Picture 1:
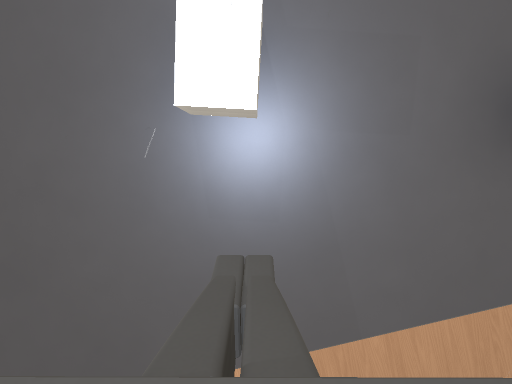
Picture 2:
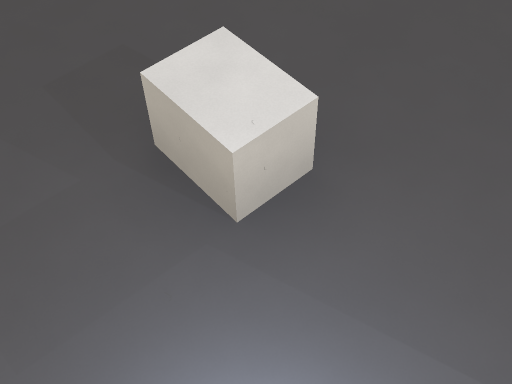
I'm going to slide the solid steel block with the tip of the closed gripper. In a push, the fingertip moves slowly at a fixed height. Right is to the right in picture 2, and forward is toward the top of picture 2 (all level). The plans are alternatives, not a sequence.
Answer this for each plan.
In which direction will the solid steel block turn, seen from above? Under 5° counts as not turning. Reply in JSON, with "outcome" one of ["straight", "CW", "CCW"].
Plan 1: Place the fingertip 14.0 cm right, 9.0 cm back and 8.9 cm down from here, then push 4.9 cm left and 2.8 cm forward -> {"outcome": "straight"}
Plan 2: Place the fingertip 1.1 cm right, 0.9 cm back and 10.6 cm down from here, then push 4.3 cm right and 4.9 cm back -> {"outcome": "CCW"}
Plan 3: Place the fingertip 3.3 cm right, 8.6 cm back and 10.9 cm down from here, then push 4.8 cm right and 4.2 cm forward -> {"outcome": "CW"}
